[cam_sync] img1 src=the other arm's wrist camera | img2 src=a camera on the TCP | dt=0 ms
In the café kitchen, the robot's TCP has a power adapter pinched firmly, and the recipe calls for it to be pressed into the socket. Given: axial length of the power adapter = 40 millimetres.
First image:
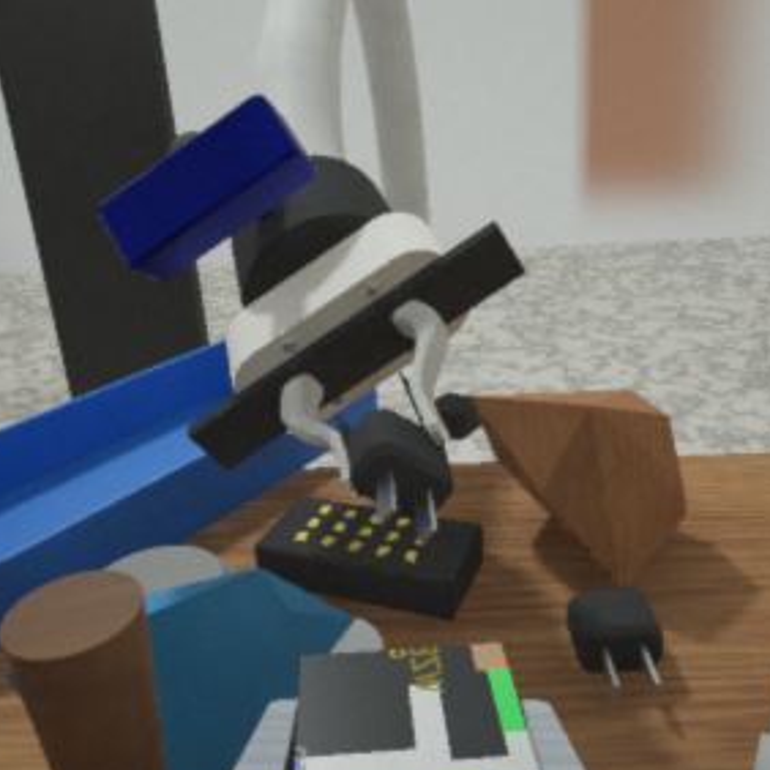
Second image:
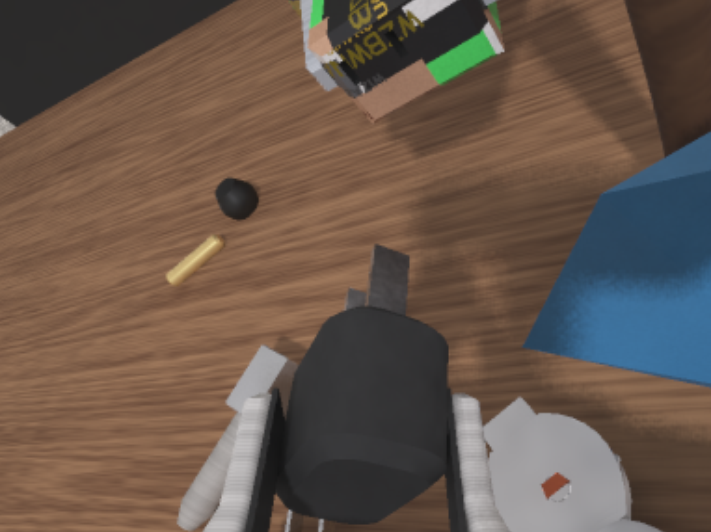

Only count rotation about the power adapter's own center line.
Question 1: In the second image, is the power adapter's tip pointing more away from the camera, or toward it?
Away

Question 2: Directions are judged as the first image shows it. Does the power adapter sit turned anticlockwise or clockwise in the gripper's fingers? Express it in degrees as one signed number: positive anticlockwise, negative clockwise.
+23

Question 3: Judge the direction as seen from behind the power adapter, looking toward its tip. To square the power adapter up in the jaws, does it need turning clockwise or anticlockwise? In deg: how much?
23° anticlockwise
